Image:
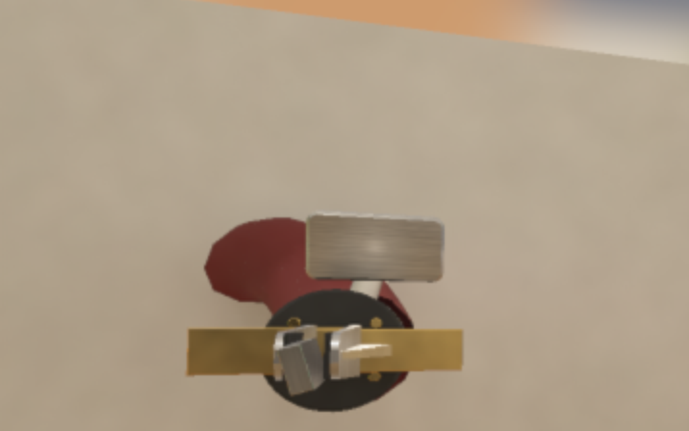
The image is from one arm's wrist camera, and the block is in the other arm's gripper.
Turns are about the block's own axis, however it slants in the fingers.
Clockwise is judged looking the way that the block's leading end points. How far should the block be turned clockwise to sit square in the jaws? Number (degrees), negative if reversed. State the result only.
-16
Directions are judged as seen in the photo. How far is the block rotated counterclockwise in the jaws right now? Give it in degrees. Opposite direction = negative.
16
